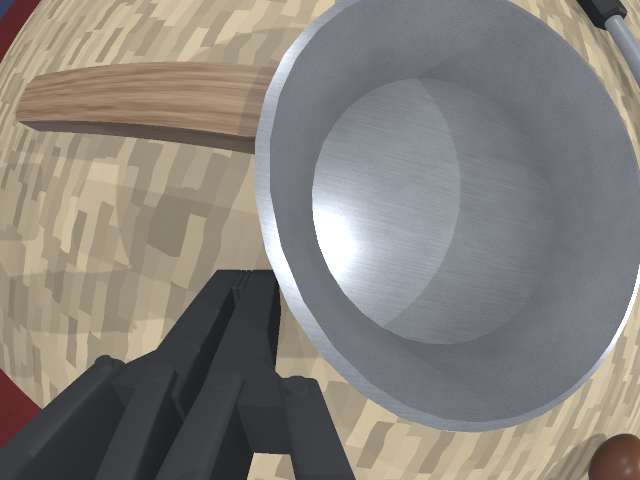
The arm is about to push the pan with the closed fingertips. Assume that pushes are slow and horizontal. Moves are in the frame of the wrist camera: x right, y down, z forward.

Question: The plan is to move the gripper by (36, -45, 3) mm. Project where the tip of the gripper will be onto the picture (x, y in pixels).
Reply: (342, 175)

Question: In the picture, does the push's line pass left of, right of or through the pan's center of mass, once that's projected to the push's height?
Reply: Left of it

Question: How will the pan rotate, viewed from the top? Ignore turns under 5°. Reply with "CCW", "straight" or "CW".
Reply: CW
